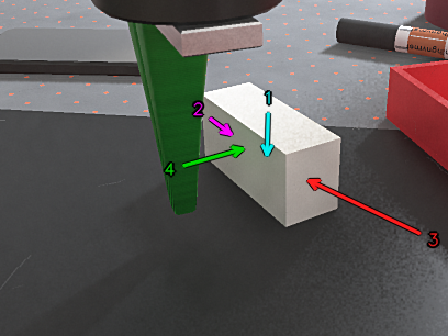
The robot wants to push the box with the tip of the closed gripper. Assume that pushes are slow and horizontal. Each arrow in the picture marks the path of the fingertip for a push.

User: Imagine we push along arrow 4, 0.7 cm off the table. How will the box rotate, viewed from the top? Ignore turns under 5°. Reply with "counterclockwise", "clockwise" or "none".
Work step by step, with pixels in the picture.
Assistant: The push goes from (184, 165) to (242, 149).
In the picture, it goes mostly right.
The center of mass is at (266, 148). Projected to the push's height, it's at (266, 165).
The push's line passes above the center of mass.
Pushing right, above the center of mass, turns it clockwise.
Answer: clockwise
